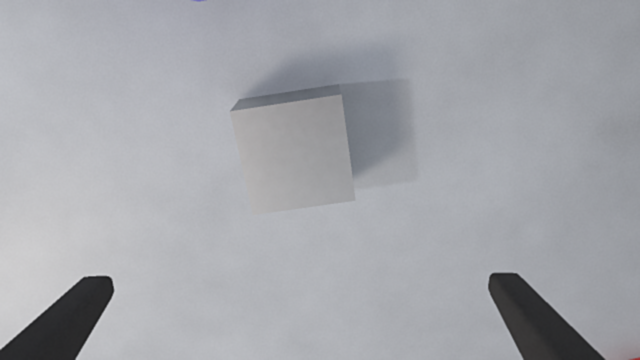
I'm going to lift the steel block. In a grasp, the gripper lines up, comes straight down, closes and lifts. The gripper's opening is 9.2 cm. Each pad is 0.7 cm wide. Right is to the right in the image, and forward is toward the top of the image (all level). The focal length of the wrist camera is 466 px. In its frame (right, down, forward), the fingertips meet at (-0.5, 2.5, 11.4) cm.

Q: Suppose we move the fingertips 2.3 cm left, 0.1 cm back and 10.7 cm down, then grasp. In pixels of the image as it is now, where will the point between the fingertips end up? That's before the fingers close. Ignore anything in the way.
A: (259, 153)

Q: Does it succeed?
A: Yes.

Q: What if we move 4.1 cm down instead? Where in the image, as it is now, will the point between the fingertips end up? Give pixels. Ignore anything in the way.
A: (305, 212)

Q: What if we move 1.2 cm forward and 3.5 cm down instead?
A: (304, 185)

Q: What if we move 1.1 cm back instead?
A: (302, 320)

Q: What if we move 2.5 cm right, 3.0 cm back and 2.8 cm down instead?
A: (381, 311)

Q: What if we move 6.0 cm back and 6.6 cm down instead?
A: (308, 315)

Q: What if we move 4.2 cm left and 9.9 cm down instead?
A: (213, 157)
